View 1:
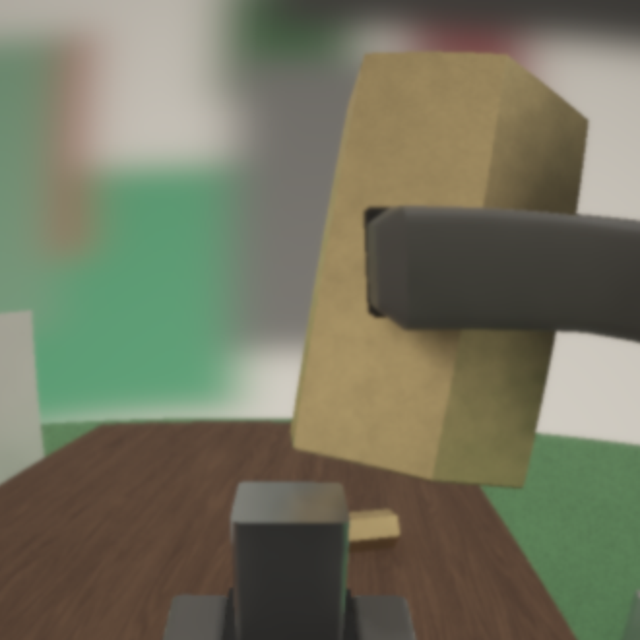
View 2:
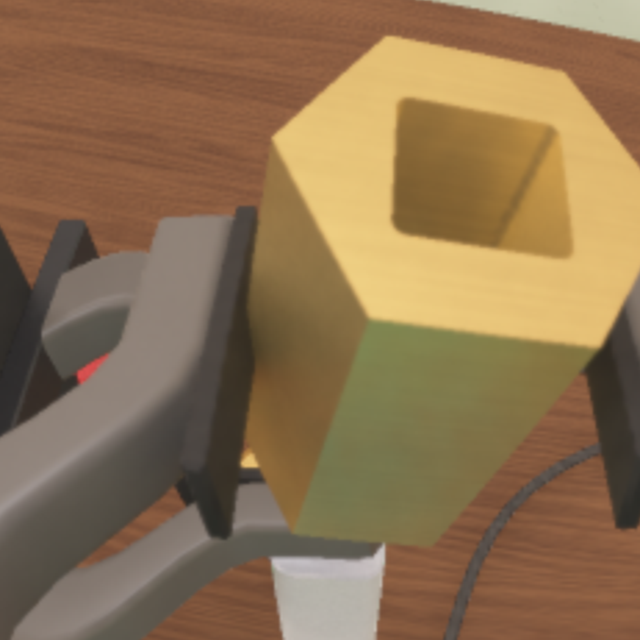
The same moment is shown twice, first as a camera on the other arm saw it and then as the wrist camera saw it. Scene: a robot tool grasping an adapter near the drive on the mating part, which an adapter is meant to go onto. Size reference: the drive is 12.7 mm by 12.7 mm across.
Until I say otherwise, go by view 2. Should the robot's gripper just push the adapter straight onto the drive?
Not yet. Tilt the adapter's back end 8° left and 8° away from the camera, pivoting on its leading end. Shift the adapter 4.8 mm left and 13.2 mm away from the camera. Then push it straight on.
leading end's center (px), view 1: (399, 458)
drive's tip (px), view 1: (290, 500)
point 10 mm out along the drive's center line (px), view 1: (291, 414)
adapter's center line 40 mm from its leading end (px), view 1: (456, 147)
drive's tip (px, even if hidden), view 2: (329, 358)
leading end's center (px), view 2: (366, 432)
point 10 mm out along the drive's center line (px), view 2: (330, 308)
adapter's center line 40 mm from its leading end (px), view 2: (459, 225)
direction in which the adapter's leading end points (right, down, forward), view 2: [-0.28, 0.60, 0.75]
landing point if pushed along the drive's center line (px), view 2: (364, 449)
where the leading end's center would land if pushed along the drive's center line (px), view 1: (397, 487)
